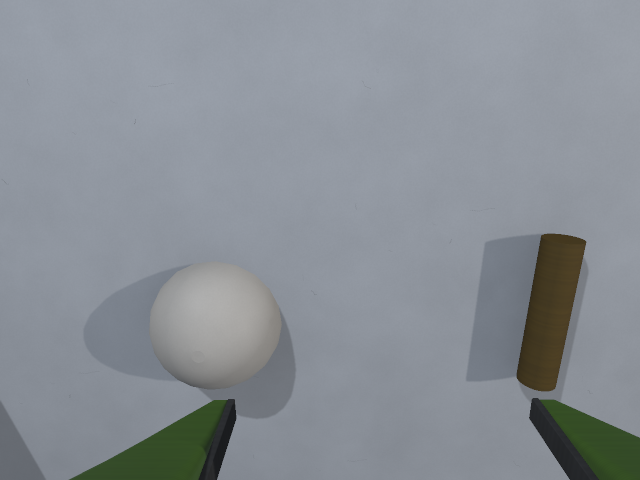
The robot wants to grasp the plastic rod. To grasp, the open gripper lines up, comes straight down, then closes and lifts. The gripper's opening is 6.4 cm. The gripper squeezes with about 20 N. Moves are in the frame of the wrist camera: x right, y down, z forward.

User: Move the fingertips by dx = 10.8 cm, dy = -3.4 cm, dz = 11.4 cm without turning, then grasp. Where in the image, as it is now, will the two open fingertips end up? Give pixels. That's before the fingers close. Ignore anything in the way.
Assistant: [499, 247] and [630, 245]

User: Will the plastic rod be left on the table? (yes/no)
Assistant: no
